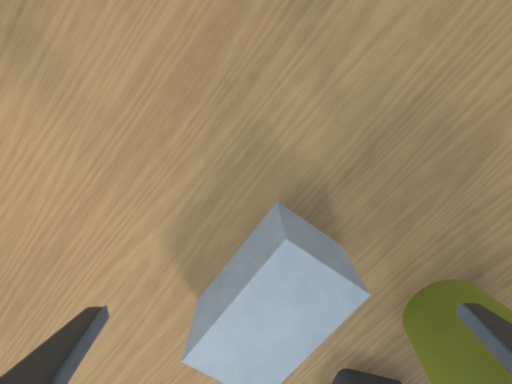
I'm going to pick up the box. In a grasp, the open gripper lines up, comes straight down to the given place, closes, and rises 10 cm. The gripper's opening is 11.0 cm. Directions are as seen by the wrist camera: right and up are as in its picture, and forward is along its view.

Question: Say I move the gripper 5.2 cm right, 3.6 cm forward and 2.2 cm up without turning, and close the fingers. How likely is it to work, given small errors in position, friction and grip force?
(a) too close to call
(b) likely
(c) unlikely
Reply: c
